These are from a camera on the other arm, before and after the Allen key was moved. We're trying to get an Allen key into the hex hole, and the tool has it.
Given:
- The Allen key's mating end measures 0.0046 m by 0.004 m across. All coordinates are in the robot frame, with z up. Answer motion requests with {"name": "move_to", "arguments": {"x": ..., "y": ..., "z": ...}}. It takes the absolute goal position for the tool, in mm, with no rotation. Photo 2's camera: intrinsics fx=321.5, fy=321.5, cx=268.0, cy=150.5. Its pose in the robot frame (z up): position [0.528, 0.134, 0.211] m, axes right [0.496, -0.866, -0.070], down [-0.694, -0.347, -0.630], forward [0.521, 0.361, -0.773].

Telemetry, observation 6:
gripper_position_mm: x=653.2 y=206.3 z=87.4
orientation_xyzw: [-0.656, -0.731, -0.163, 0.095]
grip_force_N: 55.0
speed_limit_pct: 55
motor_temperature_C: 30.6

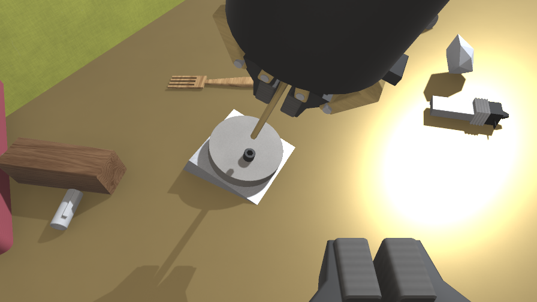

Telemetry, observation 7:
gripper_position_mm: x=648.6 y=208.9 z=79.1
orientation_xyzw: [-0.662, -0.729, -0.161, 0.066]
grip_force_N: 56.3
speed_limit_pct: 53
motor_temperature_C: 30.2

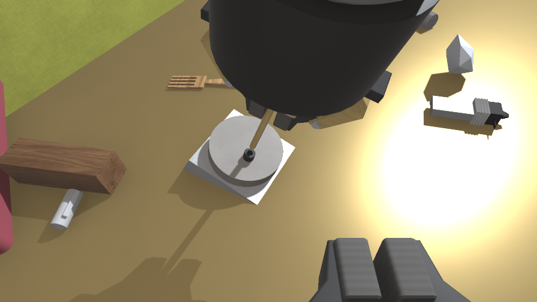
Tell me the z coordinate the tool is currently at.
79.1 mm
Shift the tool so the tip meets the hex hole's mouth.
{"name": "move_to", "arguments": {"x": 646.3, "y": 210.2, "z": 74.1}}
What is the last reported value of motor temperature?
30.2 C
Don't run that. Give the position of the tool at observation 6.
x=653.2 y=206.3 z=87.4
